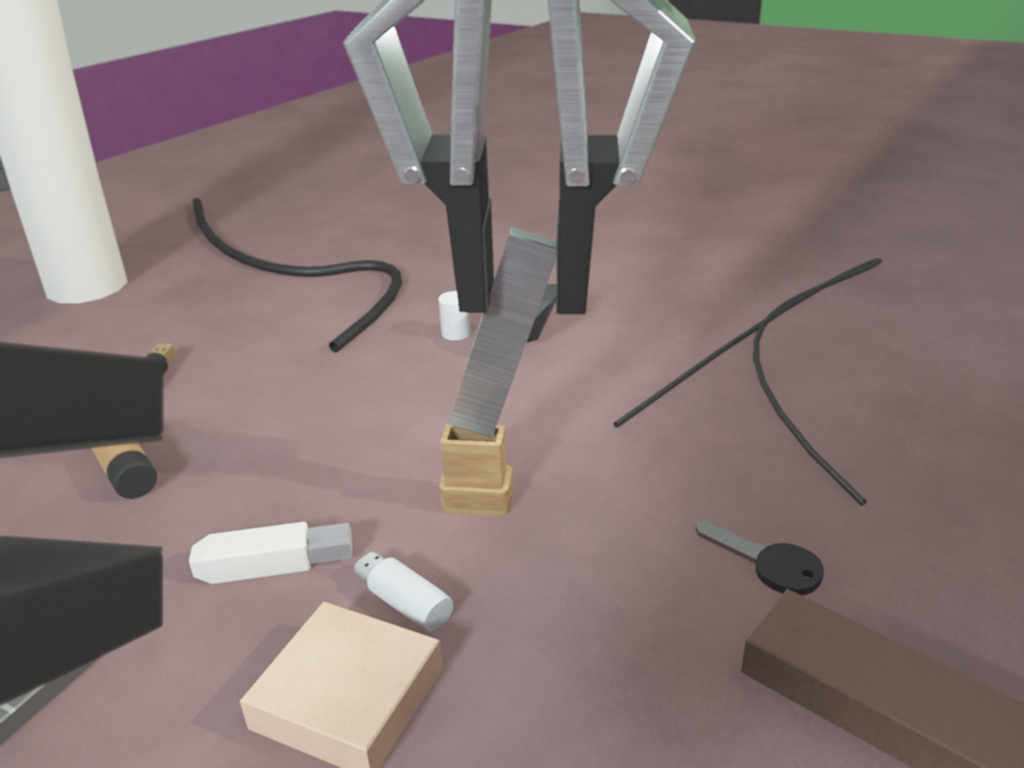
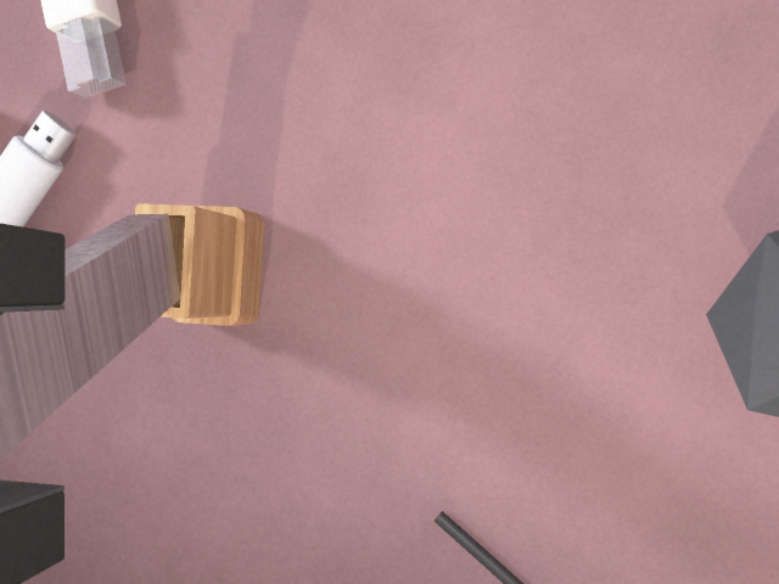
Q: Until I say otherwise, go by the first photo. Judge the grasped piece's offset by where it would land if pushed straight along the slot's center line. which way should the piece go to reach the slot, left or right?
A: right
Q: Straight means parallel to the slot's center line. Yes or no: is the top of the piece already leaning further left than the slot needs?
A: no
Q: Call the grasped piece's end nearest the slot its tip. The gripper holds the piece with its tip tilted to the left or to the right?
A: The tip is tilted to the left.
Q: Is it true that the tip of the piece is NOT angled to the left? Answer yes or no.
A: no
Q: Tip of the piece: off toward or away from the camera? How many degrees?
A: Toward, 2°
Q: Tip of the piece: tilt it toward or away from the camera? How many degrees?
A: Away, 2°
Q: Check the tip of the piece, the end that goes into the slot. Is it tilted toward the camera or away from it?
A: Toward the camera
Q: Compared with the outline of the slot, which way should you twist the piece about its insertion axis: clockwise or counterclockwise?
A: Twist it clockwise.
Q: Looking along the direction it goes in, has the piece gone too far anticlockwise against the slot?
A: Yes
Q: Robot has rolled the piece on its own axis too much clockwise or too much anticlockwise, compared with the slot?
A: anticlockwise
